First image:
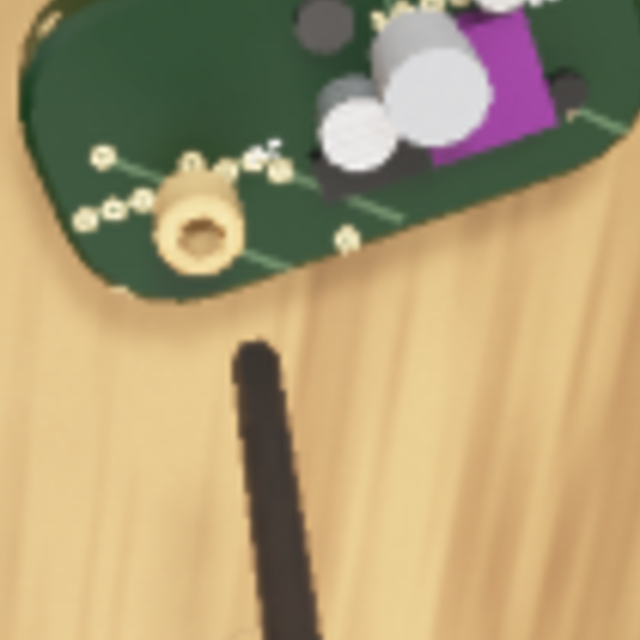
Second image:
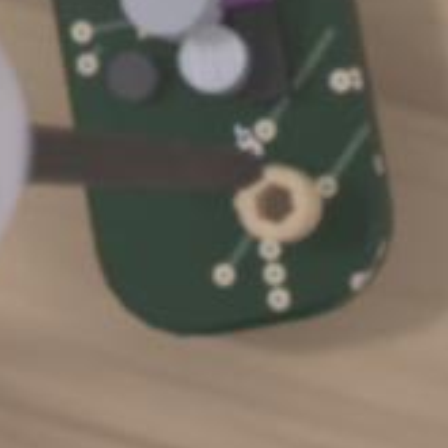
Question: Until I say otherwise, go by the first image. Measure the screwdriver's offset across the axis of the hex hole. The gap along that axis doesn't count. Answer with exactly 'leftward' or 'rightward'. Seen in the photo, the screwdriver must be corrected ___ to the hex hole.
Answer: leftward
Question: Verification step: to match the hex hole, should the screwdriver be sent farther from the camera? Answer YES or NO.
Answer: NO
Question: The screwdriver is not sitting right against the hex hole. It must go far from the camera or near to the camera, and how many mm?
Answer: Near to the camera, by 1.0 mm.
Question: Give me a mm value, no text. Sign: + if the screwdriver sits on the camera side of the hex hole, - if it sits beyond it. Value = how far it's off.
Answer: -1.0
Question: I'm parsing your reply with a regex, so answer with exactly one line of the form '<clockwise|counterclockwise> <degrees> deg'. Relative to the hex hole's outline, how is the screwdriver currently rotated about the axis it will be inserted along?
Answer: clockwise 10 deg
